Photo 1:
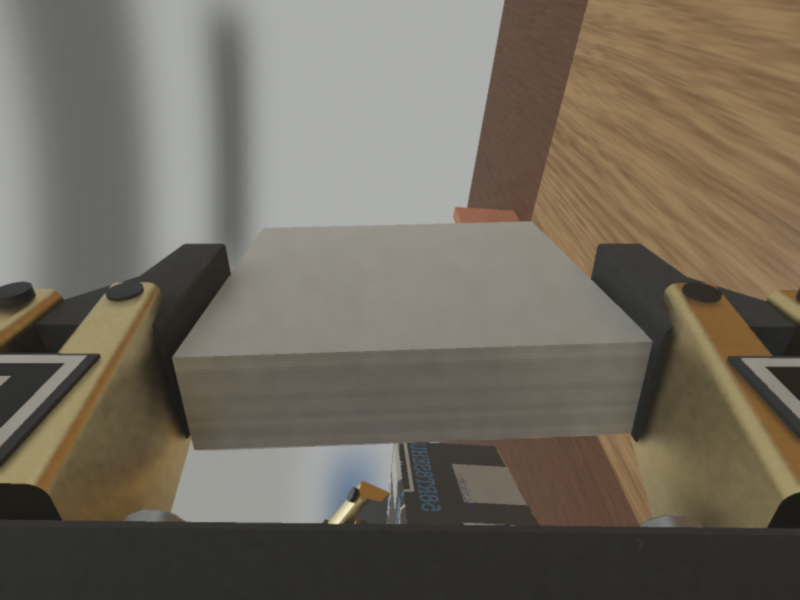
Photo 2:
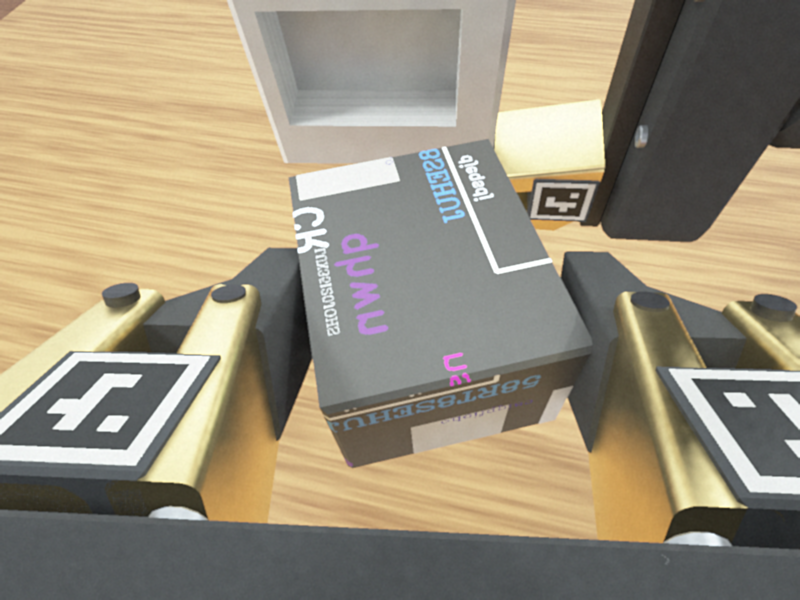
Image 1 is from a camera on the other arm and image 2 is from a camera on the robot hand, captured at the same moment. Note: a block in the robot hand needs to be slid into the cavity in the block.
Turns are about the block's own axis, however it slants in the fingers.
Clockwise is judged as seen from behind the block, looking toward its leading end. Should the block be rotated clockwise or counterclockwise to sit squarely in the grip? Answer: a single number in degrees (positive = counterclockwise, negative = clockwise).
-1

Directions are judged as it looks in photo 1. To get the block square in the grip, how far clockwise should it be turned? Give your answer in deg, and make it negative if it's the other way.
-1

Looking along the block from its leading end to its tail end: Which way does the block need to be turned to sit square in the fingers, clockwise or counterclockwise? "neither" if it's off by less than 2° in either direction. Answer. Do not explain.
neither
